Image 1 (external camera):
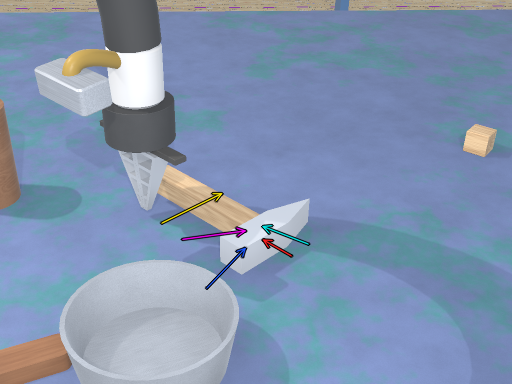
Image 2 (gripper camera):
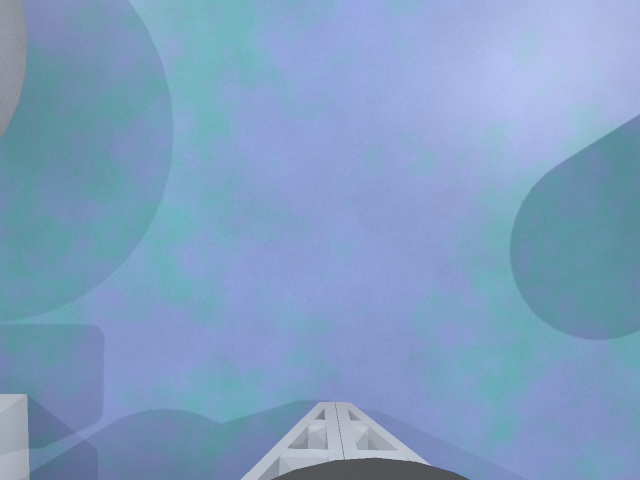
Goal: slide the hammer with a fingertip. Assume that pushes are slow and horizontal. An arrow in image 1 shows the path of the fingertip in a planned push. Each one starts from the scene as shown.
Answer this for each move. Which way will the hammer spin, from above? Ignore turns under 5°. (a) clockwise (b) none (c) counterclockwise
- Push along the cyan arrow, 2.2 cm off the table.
b
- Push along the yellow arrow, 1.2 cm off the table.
a
